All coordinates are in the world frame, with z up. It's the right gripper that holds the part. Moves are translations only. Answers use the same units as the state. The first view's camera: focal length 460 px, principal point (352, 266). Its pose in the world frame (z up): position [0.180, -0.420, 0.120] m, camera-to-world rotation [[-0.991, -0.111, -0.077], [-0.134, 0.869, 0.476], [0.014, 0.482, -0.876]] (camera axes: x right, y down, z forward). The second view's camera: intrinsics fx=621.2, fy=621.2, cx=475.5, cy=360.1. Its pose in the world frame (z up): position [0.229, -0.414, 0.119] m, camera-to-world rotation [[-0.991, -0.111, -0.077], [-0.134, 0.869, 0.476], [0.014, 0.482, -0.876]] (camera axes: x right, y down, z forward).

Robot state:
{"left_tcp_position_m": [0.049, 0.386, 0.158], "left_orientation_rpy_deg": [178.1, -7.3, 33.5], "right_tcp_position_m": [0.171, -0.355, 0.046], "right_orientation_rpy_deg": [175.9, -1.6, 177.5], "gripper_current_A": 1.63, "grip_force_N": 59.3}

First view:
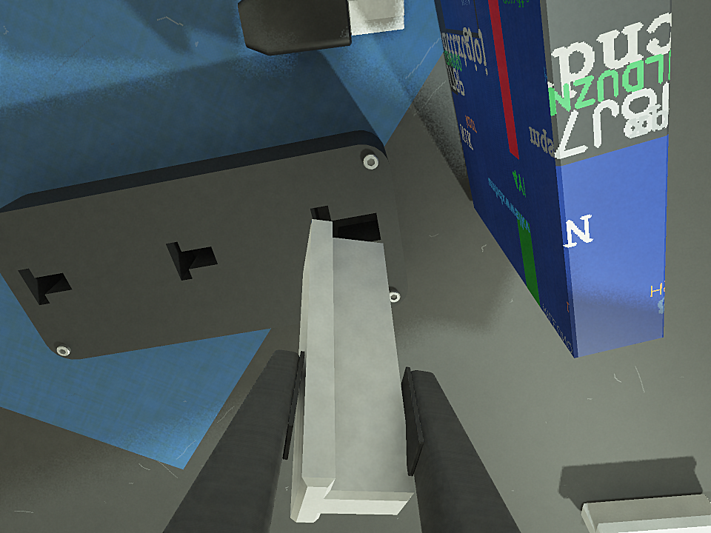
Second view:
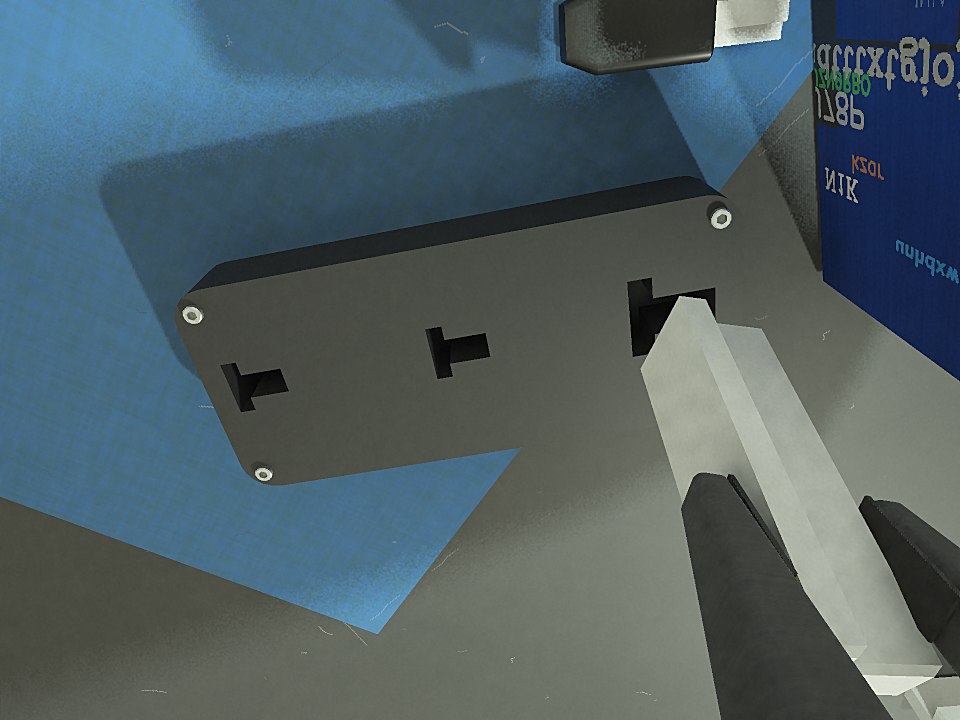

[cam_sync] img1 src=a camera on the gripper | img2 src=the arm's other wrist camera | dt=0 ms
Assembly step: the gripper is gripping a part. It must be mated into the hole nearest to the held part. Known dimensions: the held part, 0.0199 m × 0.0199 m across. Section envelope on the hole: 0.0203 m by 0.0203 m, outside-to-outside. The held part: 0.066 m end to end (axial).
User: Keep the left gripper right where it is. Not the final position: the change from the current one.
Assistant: [0.000, 0.000, 0.000]
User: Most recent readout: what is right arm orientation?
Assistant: [175.9, -1.6, 177.5]
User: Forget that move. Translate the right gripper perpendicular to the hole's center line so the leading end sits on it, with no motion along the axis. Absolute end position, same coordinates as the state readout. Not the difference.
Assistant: [0.169, -0.350, 0.046]
